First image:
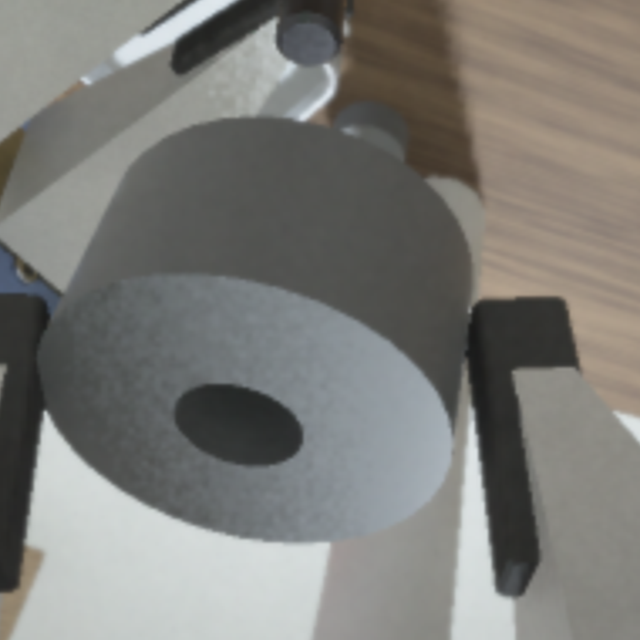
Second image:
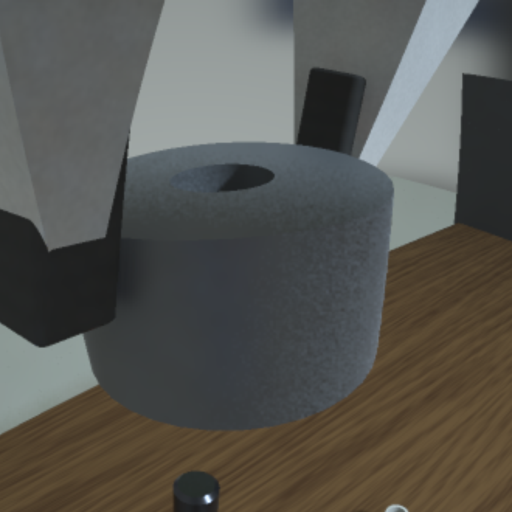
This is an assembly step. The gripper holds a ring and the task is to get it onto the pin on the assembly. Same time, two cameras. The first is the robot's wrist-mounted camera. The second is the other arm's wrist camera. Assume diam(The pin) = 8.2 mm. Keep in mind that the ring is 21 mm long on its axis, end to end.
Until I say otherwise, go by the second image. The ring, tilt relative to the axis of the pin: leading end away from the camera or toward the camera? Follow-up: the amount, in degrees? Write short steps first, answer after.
Leading end at (232, 334)
20 mm back along its center line: (222, 188)
If it were straight, that would be at (241, 185)
The difference has a component of 2.2 px toward the camera
At about 2.0 px/mm, that's 2.2 / 2.0 = 1.1 mm
Its rear end leans asin(1.1 / 20) = 3° that way, so its leading end points away from the camera
=> away, 3°
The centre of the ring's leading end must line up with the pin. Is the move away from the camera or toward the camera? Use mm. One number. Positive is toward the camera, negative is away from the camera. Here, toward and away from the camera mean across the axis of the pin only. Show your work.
The second image: leading end at (232, 334), pin at (196, 483)
The first image: leading end at (287, 264), pin at (308, 44)
Let g be the gap along the axis, d the offset away from the second image's camera, and s the offset to the right in the second image
s ≈ 4.2 mm
In the second image it looks 19.7 mm out along the axis: 0.7 g + 0.72 d - 0.02 s = 19.7
In the first image it looks 22.4 mm out along the axis: 0.6 g - 0.53 d + 0.6 s = 22.4
Solving: g = 30.9 mm, d = -2.5 mm
=> -2.5
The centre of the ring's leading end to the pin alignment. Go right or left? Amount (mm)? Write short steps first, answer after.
Leading end at (232, 334), pin at (196, 483)
Gap along the axis ≈ 31.1 mm
Pushed straight on, it lands at (220, 495)
Its miss has a component of 24.8 px right
Scale that way ≈ 5.86 px/mm
Offset = 24.8 / 5.86 = 4.2 mm
=> left, 4.2 mm
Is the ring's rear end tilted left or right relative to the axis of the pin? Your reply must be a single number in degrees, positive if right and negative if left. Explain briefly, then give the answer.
Leading end at (232, 334)
20 mm back along its center line: (222, 188)
If it were straight, that would be at (241, 185)
The difference has a component of 18.8 px left
At about 8.81 px/mm, that's 18.8 / 8.81 = 2.1 mm
Its rear end leans asin(2.1 / 20) = 6° that way, so its leading end points right
=> -6
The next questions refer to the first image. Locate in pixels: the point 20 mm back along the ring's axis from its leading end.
(241, 415)
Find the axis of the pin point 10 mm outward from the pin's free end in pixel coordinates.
(301, 97)
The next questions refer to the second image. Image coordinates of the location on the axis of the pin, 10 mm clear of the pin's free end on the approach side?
(197, 440)
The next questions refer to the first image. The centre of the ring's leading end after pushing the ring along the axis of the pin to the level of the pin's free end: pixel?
(311, 77)
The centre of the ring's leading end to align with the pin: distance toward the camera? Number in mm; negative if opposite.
+4.9
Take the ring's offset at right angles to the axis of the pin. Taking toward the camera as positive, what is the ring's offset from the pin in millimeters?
-4.9 mm
